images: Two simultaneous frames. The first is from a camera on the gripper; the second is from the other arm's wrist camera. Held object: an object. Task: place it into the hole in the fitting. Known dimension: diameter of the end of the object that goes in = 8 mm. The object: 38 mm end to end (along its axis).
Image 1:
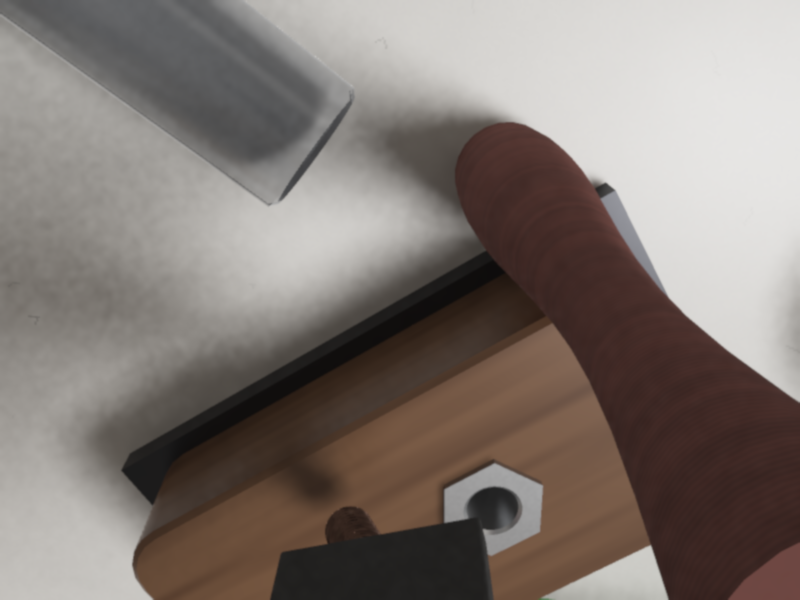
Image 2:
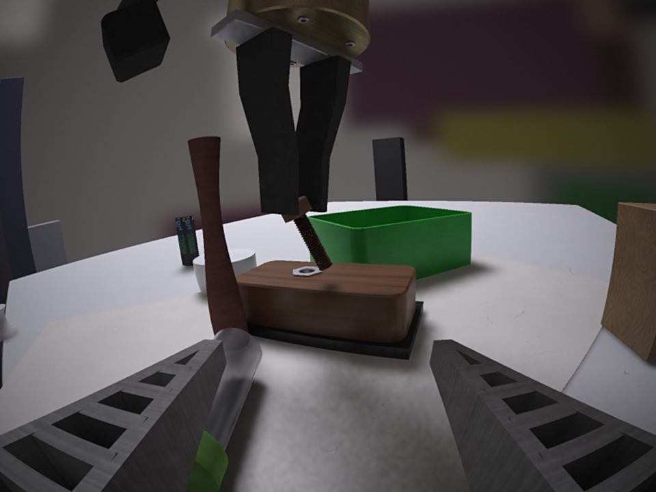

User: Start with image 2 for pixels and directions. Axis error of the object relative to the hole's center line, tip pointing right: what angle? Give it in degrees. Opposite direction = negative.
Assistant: 23

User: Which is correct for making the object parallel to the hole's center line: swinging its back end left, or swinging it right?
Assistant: Right

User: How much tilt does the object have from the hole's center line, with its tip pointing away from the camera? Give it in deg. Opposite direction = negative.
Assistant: 1

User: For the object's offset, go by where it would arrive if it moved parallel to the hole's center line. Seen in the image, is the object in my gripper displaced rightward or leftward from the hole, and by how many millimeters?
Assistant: Rightward, 11 mm

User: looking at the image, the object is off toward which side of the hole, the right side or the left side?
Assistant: the right side

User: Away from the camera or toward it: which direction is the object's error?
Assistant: Toward the camera.
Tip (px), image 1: (348,529)
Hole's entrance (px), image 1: (493,510)
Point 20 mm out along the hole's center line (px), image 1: (513,595)
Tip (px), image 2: (326,267)
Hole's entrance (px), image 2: (307,270)
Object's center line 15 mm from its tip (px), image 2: (312,242)
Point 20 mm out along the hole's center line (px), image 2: (304,237)
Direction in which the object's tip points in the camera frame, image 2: [0.45, 0.86, 0.24]
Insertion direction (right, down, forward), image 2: [0.08, 0.97, 0.21]
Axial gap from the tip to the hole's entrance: 8 mm
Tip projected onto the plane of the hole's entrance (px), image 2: (327,280)
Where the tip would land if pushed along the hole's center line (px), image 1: (349,500)

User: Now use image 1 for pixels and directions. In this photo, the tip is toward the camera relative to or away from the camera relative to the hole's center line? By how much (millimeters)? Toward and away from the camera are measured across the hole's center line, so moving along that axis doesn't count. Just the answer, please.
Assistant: Toward, 5 mm

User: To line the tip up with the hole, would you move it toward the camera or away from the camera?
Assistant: Away
